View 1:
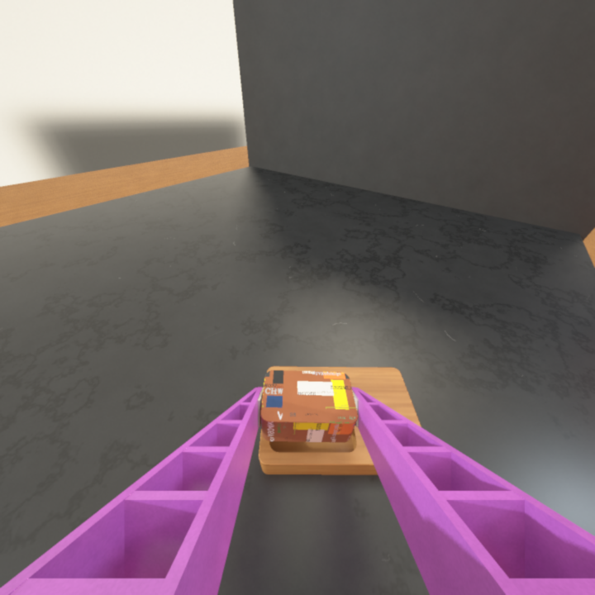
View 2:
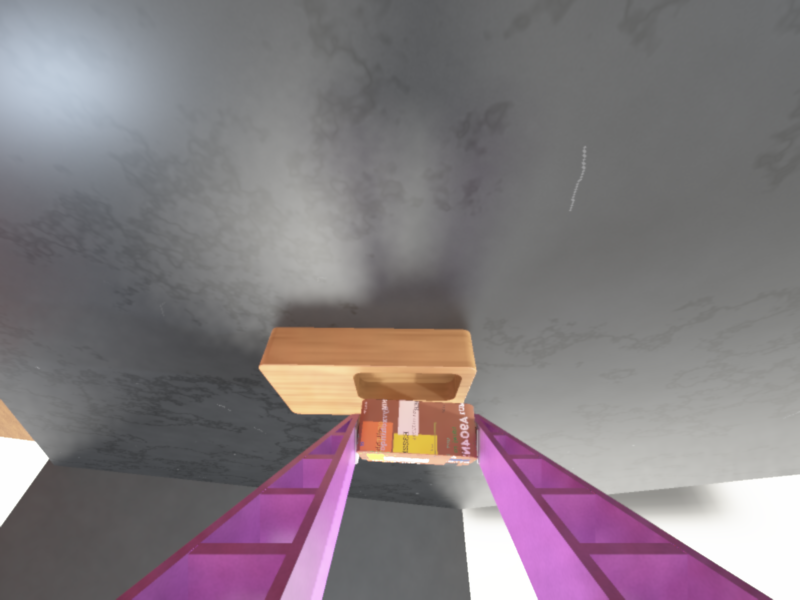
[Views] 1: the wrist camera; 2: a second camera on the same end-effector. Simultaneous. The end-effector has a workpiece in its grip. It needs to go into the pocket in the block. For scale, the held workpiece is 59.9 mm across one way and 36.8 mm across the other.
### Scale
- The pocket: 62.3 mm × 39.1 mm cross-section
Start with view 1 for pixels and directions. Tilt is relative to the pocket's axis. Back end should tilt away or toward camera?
toward

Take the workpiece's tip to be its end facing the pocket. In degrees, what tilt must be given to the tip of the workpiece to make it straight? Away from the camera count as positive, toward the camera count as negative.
+5.8°

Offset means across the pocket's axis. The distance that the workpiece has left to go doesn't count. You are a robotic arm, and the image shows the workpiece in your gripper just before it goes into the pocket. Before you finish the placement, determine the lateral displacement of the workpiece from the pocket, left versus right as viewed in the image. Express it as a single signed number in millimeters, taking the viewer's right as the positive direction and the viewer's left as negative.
-5 mm

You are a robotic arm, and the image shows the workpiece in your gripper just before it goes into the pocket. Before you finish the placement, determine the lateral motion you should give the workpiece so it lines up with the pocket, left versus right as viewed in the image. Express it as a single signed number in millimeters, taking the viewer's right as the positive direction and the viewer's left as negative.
+5 mm

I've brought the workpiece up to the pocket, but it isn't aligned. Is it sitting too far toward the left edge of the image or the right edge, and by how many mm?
The left edge, 5 mm
